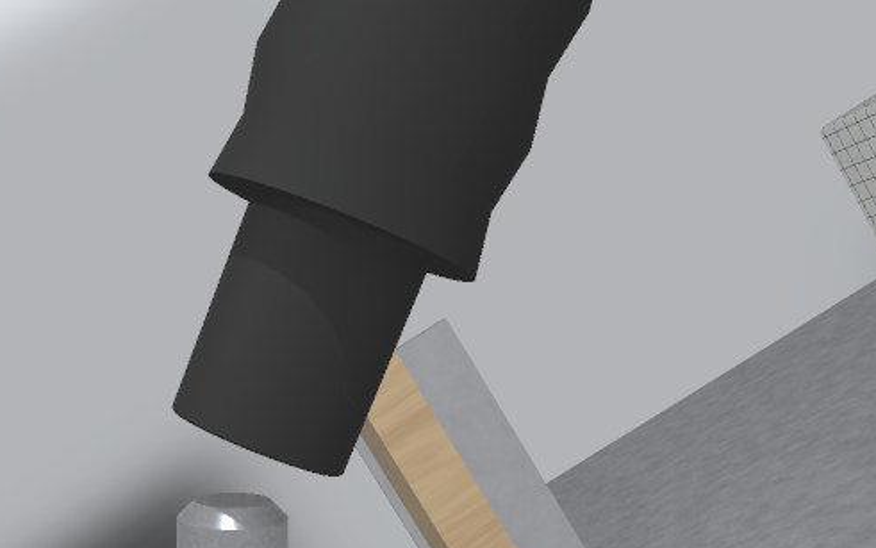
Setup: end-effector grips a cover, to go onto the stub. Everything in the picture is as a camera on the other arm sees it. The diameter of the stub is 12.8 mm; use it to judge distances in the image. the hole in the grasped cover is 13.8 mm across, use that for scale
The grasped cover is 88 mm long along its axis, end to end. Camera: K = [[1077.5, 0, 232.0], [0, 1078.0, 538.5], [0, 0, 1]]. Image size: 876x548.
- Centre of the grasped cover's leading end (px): x=256, y=442
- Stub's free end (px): x=232, y=499
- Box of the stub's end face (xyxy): [194, 492, 270, 507]
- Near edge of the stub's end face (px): x=232, y=507
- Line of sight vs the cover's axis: 84°
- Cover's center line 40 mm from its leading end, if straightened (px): x=259, y=57
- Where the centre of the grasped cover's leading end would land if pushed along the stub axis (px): x=256, y=500

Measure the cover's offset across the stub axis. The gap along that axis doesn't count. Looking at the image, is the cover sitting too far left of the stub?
No

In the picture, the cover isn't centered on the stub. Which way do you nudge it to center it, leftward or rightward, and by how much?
Leftward, 2.7 mm

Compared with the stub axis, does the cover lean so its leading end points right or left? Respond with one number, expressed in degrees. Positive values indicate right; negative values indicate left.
-21

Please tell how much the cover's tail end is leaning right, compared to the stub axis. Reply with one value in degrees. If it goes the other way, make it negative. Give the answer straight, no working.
+21

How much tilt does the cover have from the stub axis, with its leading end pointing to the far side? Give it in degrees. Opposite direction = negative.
-1
